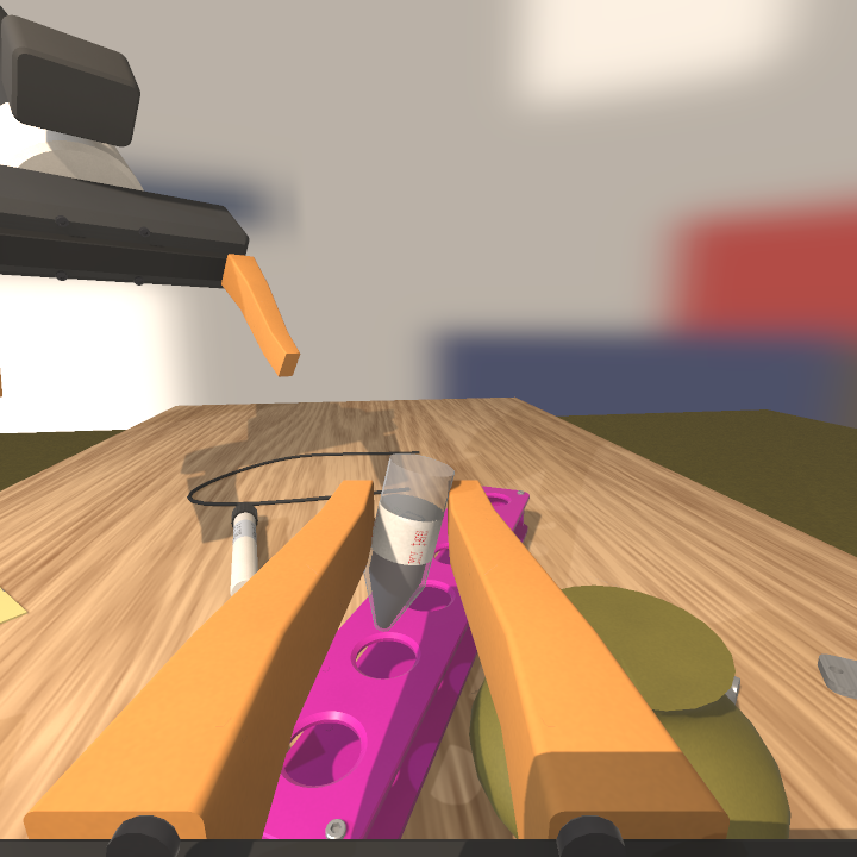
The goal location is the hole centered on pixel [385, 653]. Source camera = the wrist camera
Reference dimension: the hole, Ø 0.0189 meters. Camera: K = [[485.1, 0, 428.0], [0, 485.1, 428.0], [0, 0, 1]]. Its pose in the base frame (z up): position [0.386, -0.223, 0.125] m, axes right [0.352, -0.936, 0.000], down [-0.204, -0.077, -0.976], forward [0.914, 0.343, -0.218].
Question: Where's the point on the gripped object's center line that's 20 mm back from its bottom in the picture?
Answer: (398, 560)
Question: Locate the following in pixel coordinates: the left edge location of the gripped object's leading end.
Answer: (374, 625)
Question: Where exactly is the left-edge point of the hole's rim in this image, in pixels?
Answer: (355, 656)
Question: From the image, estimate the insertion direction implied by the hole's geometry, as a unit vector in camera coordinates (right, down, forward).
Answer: [0.00, 0.98, 0.22]
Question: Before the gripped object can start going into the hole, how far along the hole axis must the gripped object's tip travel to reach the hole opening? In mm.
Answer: 21.1 mm
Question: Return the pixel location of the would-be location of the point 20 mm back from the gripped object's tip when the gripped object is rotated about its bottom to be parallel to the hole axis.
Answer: (380, 558)
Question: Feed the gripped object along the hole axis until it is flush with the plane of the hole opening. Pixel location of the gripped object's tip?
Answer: (383, 693)
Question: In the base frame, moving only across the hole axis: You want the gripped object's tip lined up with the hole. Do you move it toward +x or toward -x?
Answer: +x
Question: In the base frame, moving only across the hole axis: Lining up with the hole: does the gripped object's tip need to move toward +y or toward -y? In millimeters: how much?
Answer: 6.6 mm +y
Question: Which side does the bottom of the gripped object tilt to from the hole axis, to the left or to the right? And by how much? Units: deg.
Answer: 13.6 degrees left
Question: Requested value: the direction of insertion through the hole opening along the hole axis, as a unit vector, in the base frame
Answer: [0.00, 0.00, -1.00]
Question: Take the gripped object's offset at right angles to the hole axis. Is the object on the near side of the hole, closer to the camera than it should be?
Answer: Yes
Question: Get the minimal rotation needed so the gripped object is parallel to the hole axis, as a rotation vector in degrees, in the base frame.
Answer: [-12, -6, 0]
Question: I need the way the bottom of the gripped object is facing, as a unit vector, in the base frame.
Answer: [-0.10, 0.21, -0.97]
